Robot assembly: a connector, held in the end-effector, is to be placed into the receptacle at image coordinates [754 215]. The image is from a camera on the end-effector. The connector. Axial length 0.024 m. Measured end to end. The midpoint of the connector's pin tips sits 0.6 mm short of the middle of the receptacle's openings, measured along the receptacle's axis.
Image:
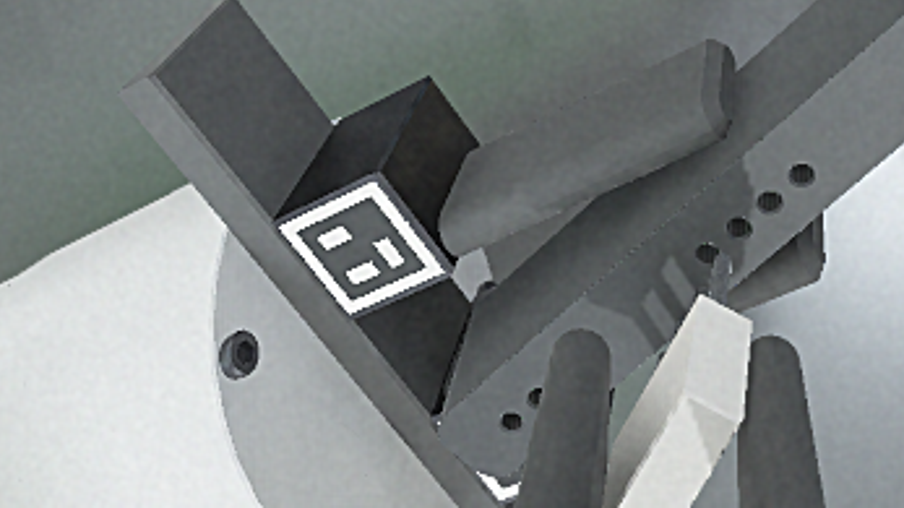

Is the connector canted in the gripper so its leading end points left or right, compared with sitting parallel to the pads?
Right

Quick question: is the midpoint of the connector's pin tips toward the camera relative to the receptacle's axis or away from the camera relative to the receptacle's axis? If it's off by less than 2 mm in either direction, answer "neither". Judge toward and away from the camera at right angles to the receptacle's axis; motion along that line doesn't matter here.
Away

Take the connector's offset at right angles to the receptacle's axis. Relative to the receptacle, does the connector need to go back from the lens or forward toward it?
Forward toward the lens, 12.4 mm.

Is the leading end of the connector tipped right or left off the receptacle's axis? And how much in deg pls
Right, 6°

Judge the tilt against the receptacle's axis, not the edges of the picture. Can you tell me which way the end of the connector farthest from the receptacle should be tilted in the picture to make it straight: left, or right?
Right

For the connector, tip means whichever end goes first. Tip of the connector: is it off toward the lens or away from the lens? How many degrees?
Away from the lens, 3°

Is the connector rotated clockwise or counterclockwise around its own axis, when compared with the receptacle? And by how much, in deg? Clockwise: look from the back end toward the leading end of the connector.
Counterclockwise, 18°

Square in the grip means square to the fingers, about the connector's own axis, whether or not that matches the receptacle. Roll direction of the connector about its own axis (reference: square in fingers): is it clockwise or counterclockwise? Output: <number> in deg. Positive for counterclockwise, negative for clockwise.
-24
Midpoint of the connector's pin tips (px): (694, 310)
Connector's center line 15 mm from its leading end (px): (676, 415)
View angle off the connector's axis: 40°
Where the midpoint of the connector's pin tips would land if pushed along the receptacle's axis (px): (694, 306)
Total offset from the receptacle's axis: 14.3 mm
